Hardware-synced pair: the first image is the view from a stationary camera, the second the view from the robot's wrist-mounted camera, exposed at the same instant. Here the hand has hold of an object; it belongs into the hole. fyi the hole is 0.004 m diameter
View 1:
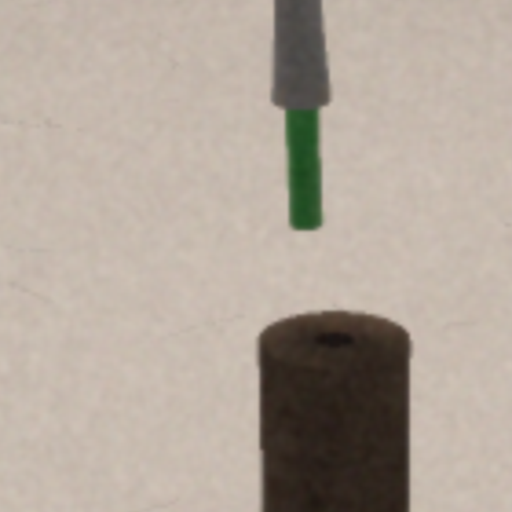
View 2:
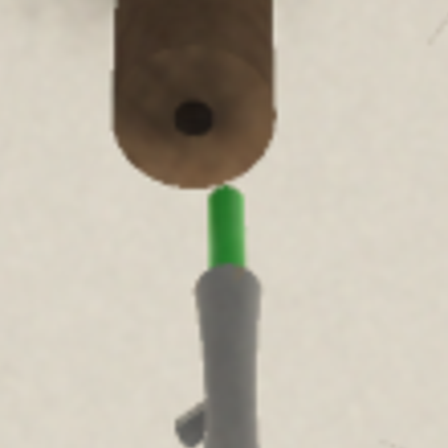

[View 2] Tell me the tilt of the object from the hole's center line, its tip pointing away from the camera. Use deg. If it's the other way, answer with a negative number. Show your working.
If it were straight, the object would be seen about 38° from end-on
It's seen about 36° from end-on
Its back end leans 38 - 36 = 2° towards the camera, so its tip points away from the camera
=> 2

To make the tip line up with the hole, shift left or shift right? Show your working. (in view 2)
Tip at (225,200), hole at (193,119)
Gap along the axis ≈ 12.2 mm
Pushed straight in, it lands at (224,118)
Its miss has a component of 31.1 px right
Scale that way ≈ 10.26 px/mm
Offset = 31.1 / 10.26 = 3.0 mm
=> Left

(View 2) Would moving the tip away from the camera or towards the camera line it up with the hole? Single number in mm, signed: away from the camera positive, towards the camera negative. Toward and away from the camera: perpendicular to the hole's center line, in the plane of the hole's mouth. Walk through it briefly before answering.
View 2: tip at (225,200), hole at (193,119)
View 1: tip at (306,224), hole at (334,339)
Let g be the gap along the axis, d the offset away from view 2's camera, and s the offset to the right in view 2
s ≈ 3.0 mm
In view 2 it looks 7.1 mm out along the axis: 0.59 g + 0.81 d - 0.01 s = 7.1
In view 1 it looks 11.8 mm out along the axis: 0.93 g + 0.34 d + 0.15 s = 11.8
Solving: g = 12.2 mm, d = -0.1 mm
=> 0.1
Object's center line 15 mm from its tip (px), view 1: (300,84)
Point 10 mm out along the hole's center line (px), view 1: (333,249)
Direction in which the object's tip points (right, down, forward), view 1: [0.02, 0.87, 0.50]
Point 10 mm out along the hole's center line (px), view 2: (193,186)
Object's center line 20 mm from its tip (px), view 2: (229,340)
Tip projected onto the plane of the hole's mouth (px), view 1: (307,335)
